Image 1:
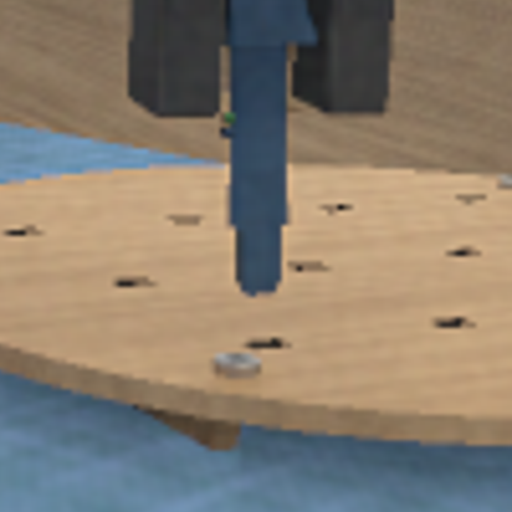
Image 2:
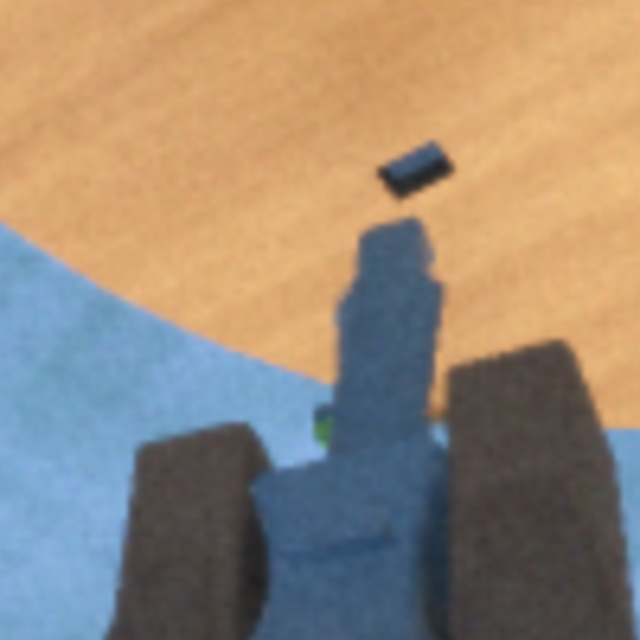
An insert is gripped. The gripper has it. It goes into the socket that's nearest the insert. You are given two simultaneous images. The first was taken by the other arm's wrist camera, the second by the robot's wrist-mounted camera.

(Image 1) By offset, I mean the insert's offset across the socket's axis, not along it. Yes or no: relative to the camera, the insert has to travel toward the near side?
No
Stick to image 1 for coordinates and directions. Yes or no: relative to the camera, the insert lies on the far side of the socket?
No
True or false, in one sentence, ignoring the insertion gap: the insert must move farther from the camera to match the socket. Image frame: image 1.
True, it must move farther from the camera.
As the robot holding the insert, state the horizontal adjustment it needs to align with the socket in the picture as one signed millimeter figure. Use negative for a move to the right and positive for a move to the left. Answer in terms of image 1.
-1.2 mm
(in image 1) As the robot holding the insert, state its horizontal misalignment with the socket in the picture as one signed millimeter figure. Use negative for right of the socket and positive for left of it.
+1.2 mm
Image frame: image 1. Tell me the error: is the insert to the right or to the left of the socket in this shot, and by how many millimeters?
To the left, 1.2 millimeters
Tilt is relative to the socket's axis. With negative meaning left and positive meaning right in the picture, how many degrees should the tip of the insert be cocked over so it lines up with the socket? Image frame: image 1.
-3.0°
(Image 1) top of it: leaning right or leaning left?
left
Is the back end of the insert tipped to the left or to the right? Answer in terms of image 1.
left
